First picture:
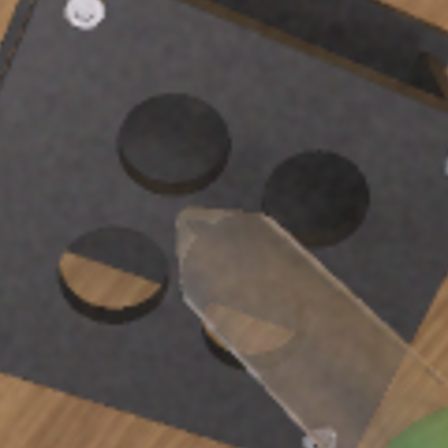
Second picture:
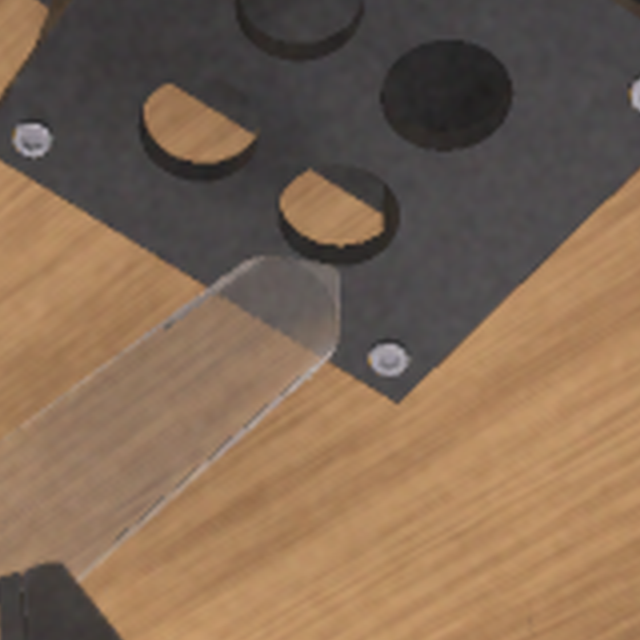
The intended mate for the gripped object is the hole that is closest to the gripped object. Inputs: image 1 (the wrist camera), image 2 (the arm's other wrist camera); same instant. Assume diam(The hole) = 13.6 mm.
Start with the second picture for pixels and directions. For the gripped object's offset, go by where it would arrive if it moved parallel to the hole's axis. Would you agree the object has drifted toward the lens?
Yes
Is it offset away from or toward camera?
Toward
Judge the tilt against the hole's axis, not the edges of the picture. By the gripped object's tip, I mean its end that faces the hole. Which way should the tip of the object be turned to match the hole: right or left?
Left
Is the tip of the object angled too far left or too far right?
Too far right
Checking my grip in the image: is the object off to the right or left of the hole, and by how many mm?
Left, 1 mm
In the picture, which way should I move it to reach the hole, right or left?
right
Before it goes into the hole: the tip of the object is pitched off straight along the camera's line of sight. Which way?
Away from the lens
